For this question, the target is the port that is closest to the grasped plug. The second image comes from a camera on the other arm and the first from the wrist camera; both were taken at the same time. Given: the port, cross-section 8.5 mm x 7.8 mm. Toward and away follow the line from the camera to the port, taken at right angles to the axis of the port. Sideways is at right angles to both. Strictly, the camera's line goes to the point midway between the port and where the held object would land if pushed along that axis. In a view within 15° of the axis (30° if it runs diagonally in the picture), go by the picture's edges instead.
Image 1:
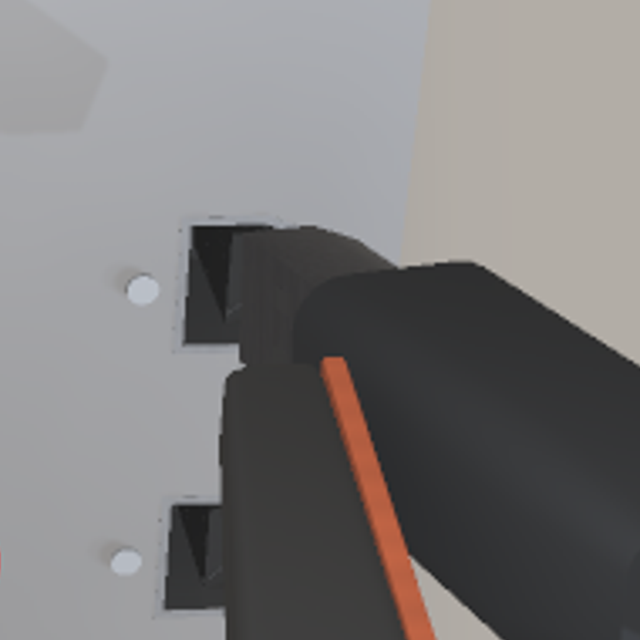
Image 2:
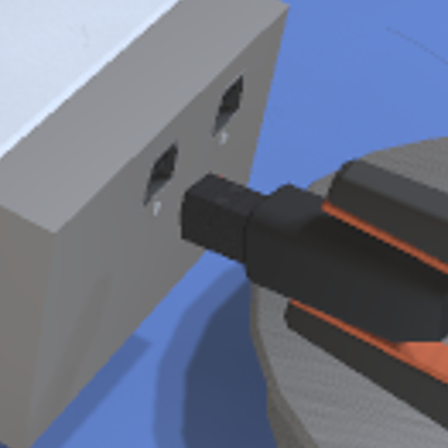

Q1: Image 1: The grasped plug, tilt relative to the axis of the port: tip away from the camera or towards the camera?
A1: away
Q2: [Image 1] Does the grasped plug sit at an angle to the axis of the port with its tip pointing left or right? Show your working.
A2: Tip at [296, 289]
30 mm back along its center line: [566, 495]
If it were straight, that would be at [434, 584]
The difference has a component of 157.4 px right
At about 21.3 px/mm, that's 157.4 / 21.3 = 7.4 mm
Its tail end leans asin(7.4 / 30) = 14° that way, so its tip points left
Final answer: left
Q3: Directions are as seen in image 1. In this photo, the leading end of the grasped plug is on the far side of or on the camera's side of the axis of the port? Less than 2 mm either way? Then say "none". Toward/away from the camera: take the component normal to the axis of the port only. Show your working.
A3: Image 1: tip at [296, 289], port at [248, 284]
Image 2: tip at [196, 202], port at [161, 172]
Let g be the gap along the axis, d the offset away from image 1's camera, and s the offset to the right in image 1
s ≈ 2.5 mm
In image 1 it looks 1.3 mm out along the axis: 0.51 g + 0.86 d - 0.01 s = 1.3
In image 2 it looks 6.2 mm out along the axis: 0.95 g + 0.12 d - 0.28 s = 6.2
Solving: g = 7.6 mm, d = -3.0 mm
Final answer: camera's side
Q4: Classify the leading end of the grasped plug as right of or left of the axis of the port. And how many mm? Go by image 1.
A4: right, 2.5 mm
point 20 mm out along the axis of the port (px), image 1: [321, 454]
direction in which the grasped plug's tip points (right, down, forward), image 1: [-0.27, -0.31, 0.91]
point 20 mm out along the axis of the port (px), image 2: [284, 232]
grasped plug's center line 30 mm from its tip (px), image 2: [380, 277]
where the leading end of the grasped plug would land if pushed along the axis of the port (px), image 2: [149, 179]
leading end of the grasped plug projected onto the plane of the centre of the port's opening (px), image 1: [269, 230]
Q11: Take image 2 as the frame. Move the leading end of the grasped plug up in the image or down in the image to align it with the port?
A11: up
